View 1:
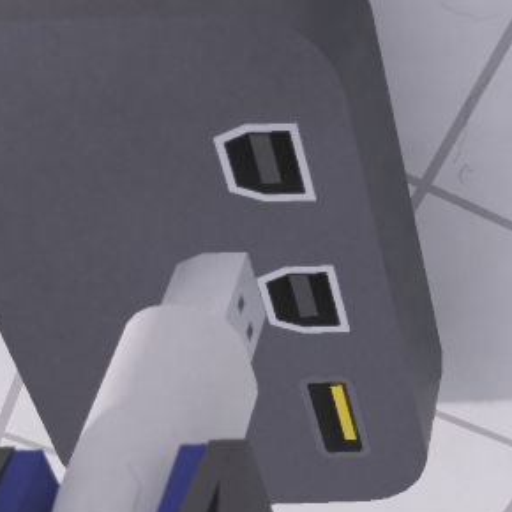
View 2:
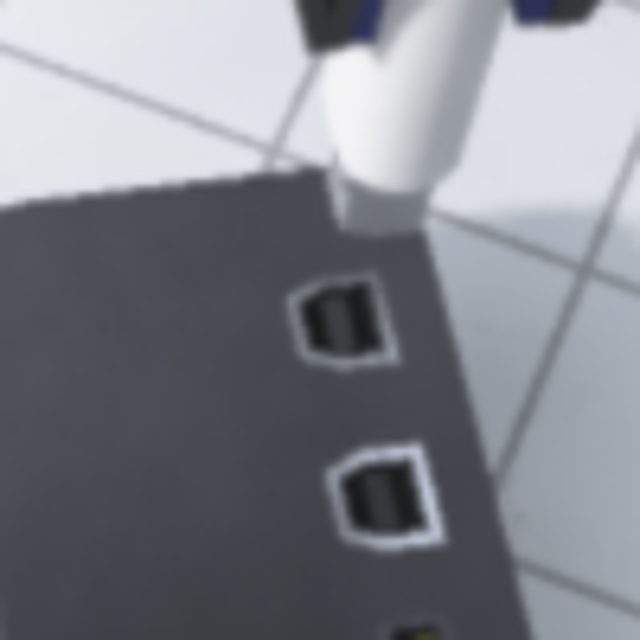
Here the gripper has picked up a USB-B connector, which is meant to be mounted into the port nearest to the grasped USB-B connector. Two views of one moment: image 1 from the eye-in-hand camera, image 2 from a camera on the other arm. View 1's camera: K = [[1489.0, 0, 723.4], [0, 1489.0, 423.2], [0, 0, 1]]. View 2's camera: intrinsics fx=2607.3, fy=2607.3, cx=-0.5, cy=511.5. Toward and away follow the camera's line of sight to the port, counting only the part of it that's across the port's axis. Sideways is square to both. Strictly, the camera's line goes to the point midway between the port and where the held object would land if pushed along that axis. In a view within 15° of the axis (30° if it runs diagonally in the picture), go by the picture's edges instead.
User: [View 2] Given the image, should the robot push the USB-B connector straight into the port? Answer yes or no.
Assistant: Yes. It's lined up and straight, so push it straight in.
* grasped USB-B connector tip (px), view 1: (221, 283)
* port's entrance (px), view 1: (264, 163)
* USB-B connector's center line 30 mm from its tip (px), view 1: (144, 497)
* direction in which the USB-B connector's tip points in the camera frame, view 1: [-0.02, -0.69, 0.72]
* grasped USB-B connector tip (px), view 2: (372, 200)
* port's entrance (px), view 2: (340, 322)
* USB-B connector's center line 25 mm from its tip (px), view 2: (417, 31)
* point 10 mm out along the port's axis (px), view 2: (354, 267)
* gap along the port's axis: 21.6 mm
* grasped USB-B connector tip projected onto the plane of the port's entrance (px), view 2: (340, 322)
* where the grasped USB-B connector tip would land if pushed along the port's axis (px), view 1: (264, 163)
